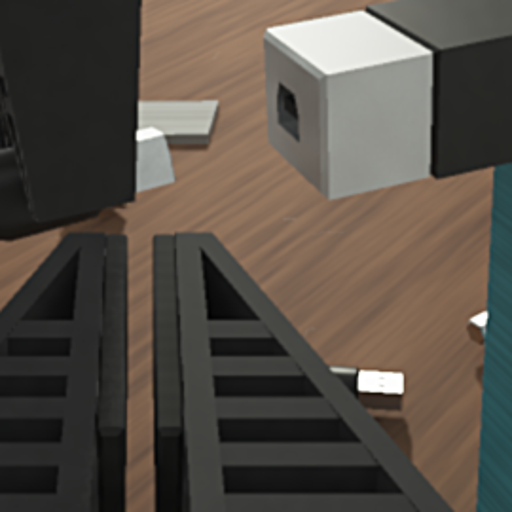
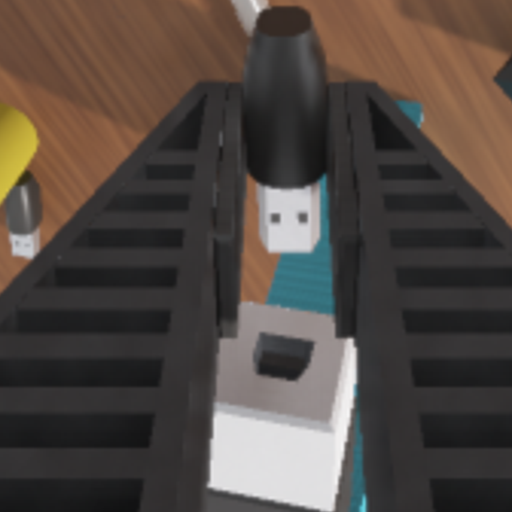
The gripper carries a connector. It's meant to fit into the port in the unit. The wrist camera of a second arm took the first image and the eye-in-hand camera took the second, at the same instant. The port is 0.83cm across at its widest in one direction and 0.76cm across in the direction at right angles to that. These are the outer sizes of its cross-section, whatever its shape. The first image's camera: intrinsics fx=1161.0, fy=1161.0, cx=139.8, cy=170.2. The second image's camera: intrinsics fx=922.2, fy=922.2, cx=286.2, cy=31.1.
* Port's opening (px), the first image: (287, 110)
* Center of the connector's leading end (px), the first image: (163, 153)
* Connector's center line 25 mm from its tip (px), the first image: (4, 196)
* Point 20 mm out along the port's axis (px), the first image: (165, 136)
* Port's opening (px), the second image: (281, 356)
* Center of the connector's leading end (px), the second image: (290, 234)
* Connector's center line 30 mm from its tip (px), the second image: (284, 35)
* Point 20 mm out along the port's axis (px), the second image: (281, 251)
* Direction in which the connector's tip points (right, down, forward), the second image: [0.02, 0.89, 0.46]
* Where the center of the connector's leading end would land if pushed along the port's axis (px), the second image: (289, 341)
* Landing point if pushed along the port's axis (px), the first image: (286, 127)

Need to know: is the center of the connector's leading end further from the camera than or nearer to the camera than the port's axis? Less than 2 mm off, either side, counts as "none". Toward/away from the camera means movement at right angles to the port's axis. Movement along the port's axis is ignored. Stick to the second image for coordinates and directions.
Further

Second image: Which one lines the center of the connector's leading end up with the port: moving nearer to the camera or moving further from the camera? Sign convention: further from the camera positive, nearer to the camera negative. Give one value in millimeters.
-3

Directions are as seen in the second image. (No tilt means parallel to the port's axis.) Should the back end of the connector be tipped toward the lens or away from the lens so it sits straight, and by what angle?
Toward the lens, 3°

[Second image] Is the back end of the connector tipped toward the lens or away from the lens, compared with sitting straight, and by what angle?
Away from the lens, 3°

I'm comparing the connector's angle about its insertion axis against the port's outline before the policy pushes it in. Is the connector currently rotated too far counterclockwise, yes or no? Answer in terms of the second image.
Yes.

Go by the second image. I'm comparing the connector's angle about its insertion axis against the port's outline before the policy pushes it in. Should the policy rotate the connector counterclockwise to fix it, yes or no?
No.

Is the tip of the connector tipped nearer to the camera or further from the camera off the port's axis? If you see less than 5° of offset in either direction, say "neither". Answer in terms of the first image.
neither

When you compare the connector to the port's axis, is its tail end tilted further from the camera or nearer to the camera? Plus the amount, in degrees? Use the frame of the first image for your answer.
Nearer, 1°

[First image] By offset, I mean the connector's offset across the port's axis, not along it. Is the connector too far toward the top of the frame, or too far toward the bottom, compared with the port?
Too far toward the bottom

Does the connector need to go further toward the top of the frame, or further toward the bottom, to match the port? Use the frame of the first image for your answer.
Further toward the top
